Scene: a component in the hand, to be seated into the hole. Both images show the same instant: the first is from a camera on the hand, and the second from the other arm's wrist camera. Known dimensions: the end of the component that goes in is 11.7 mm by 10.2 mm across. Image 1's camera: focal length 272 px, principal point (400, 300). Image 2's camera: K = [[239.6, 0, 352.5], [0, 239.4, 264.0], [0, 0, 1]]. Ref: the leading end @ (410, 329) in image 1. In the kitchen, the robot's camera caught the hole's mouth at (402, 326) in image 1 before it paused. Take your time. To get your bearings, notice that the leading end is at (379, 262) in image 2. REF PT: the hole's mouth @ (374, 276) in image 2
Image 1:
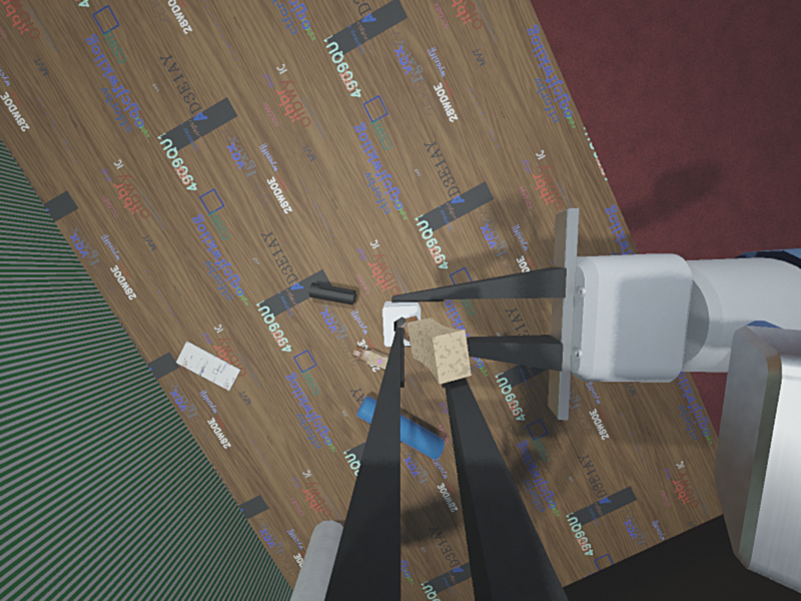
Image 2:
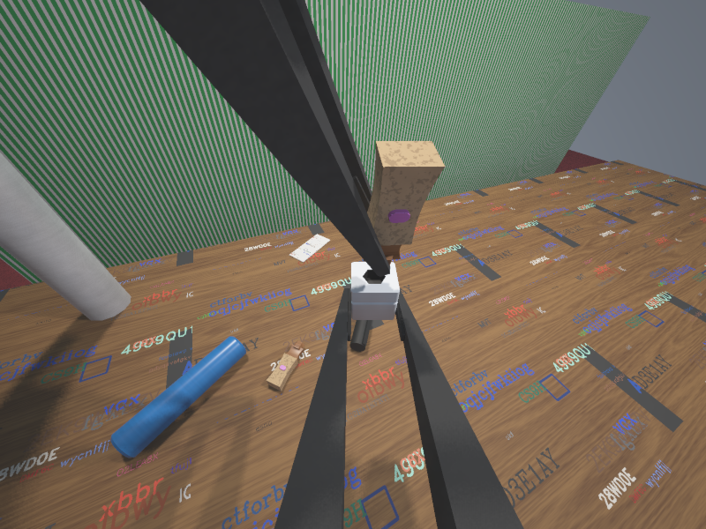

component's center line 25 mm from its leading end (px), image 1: (425, 339)
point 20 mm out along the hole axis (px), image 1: (402, 335)
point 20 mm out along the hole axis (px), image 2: (376, 245)
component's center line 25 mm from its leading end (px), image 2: (389, 224)
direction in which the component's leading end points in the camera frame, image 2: [-0.06, 0.55, 0.83]
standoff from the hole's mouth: 13 mm
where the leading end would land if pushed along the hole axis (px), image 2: (377, 282)
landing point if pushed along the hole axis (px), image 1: (409, 324)
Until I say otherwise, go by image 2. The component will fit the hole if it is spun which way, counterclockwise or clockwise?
clockwise
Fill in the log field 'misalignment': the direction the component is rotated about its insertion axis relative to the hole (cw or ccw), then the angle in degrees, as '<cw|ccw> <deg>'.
ccw 6
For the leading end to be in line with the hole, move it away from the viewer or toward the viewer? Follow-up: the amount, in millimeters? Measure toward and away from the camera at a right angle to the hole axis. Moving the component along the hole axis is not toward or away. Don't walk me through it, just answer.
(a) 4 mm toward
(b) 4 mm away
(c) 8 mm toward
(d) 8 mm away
b
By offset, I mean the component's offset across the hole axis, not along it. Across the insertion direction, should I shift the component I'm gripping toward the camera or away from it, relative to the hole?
I should shift it away from the camera.
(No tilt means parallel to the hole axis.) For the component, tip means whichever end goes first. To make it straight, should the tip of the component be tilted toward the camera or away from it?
The tip should be tilted 13° toward the camera.
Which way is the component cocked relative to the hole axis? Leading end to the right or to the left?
left
